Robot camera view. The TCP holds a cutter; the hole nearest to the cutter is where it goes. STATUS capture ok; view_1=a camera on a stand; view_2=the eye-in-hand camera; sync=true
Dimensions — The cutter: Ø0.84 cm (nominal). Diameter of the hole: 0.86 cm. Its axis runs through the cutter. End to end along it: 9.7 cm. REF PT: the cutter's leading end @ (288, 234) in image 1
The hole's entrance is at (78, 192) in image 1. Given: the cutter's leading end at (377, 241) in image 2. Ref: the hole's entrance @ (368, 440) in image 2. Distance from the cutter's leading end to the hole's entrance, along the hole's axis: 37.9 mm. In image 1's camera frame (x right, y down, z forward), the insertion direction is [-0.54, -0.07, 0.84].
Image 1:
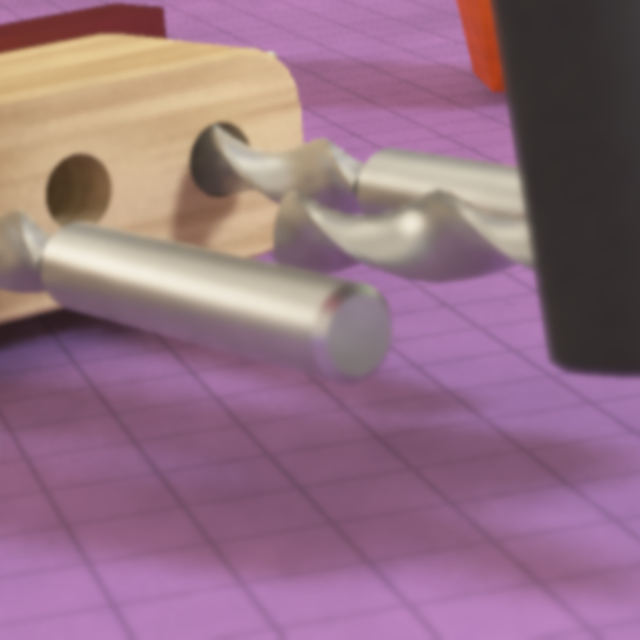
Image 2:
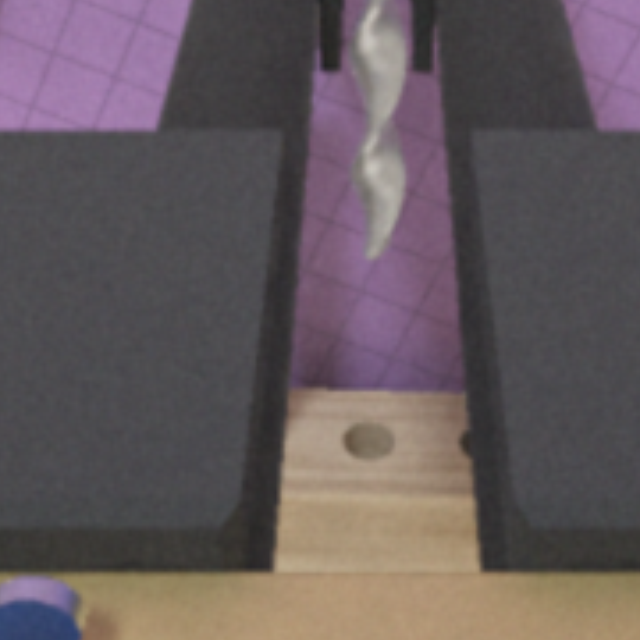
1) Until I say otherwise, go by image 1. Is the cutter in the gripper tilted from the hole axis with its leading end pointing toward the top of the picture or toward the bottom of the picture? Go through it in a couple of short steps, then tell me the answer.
Leading end at (288, 234)
30 mm back along its center line: (501, 235)
If it were straight, that would be at (497, 277)
The difference has a component of 41.8 px toward the top of the picture
At about 11.53 px/mm, that's 41.8 / 11.53 = 3.6 mm
Its back end leans asin(3.6 / 30) = 7° that way, so its leading end points toward the bottom of the picture
Answer: Down
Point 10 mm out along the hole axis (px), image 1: (129, 202)
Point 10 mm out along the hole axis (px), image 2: (370, 390)
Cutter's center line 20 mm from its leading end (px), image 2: (377, 134)
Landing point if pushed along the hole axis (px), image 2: (368, 440)
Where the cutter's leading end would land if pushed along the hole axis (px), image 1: (78, 192)
